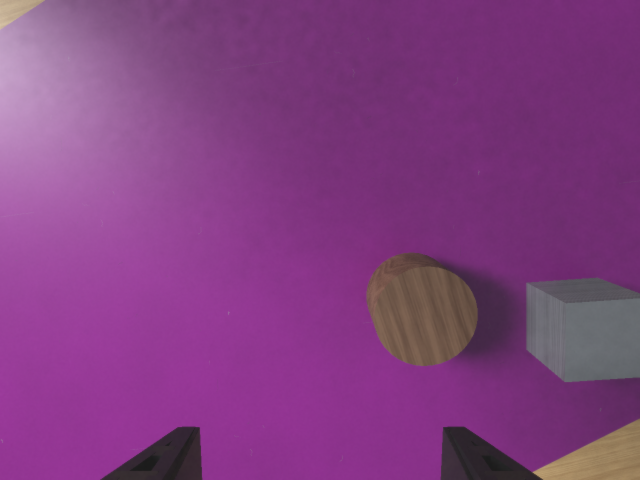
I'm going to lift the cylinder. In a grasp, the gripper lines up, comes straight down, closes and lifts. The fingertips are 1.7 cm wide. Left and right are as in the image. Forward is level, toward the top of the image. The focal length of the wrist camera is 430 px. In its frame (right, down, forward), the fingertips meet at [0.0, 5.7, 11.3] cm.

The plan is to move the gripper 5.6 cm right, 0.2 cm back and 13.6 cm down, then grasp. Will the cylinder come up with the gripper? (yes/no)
yes

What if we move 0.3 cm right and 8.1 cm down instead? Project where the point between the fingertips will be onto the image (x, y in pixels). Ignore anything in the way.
[327, 339]

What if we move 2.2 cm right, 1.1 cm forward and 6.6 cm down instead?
[375, 327]

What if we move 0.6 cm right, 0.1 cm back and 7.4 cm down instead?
[335, 347]

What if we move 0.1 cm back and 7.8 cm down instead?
[321, 344]
